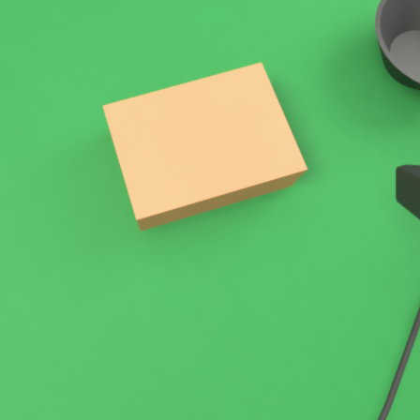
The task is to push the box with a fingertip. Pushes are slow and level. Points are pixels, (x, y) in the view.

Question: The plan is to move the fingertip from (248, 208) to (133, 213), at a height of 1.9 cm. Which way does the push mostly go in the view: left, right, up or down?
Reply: left

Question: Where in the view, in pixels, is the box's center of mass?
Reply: (200, 147)

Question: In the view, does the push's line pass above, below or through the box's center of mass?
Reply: Below it

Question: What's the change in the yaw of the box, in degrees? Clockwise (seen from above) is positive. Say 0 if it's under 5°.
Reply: 10
